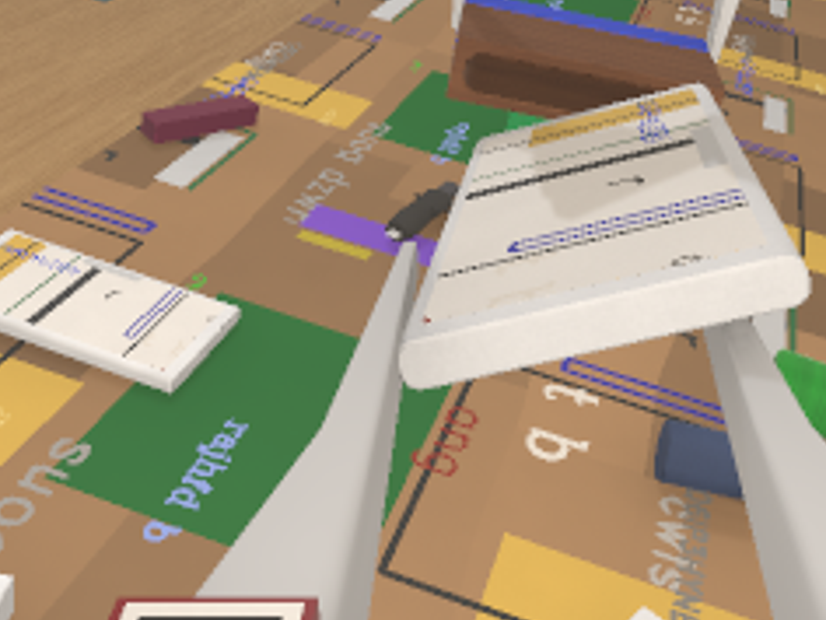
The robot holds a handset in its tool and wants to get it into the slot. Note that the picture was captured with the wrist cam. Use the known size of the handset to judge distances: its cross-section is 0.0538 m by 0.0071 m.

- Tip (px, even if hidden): [591, 125]
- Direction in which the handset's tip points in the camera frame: [0.08, -0.25, 0.96]
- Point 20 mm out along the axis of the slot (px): [589, 133]
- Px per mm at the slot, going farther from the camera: 4.0
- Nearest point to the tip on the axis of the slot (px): [586, 108]
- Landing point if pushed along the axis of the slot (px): [589, 111]

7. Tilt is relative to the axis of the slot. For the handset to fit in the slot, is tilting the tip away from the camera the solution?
No

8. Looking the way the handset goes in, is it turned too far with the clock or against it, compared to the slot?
Against it

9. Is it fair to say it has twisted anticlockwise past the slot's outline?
Yes

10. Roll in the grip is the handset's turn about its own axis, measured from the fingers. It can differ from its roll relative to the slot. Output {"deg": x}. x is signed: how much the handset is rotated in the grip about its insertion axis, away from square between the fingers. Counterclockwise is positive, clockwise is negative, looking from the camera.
{"deg": 15}

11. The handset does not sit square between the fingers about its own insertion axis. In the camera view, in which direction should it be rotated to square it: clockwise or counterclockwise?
Clockwise

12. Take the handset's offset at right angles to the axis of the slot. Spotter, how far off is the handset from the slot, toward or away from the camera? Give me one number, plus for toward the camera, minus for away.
-4.2 mm

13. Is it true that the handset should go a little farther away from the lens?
No
